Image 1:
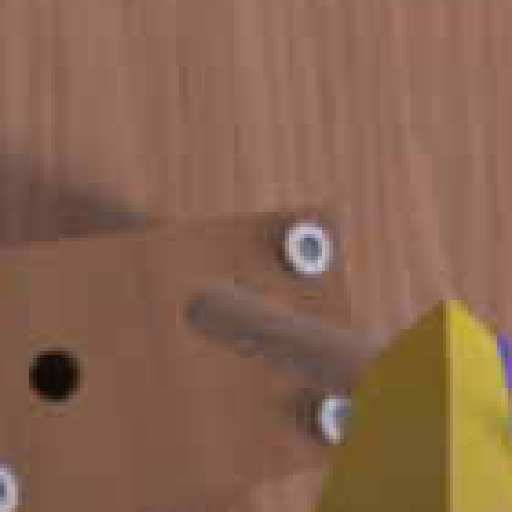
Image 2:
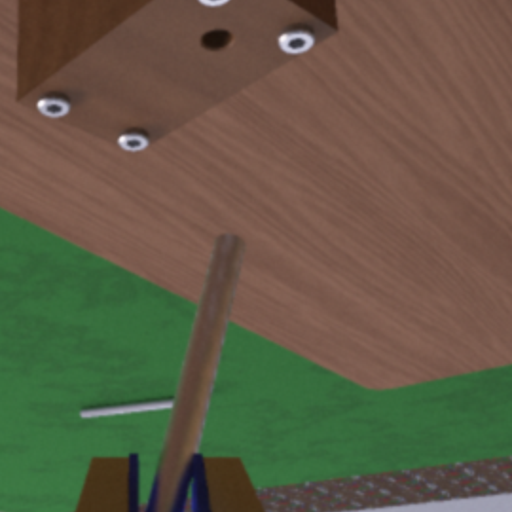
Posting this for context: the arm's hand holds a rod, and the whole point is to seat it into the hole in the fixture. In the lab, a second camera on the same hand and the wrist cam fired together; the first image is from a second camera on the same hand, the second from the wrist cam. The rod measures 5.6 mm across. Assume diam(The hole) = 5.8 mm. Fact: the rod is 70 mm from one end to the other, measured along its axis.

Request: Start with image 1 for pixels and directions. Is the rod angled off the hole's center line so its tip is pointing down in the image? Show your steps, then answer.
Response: Tip at (210, 308)
20 mm back along its center line: (312, 353)
If it were straight, that would be at (305, 274)
The difference has a component of 76.6 px down in the image
At about 11.16 px/mm, that's 76.6 / 11.16 = 6.9 mm
Its back end leans asin(6.9 / 20) = 20° that way, so its tip points up in the image
Final answer: No
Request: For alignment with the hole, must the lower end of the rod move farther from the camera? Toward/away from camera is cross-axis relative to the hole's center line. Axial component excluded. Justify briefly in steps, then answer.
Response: Image 1: tip at (210, 308), hole at (54, 375)
Image 2: tip at (230, 244), hole at (217, 40)
Let g be the gap along the axis, d the offset away from image 1's camera, and s the offset downward in image 1
s ≈ -1.1 mm
In image 1 it looks 16.2 mm out along the axis: 0.37 g + 0.93 d + 0.01 s = 16.2
In image 2 it looks 34.1 mm out along the axis: 0.81 g + 0.46 d - 0.36 s = 34.1
Solving: g = 41.0 mm, d = 1.1 mm
Final answer: No
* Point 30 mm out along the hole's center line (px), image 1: (160, 338)
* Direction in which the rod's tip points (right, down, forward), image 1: [-0.55, -0.15, 0.82]
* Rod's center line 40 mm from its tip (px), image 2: (181, 440)
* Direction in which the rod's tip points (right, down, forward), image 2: [0.24, -0.82, 0.52]
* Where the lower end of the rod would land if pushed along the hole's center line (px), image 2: (219, 45)
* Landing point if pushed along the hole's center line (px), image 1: (59, 363)
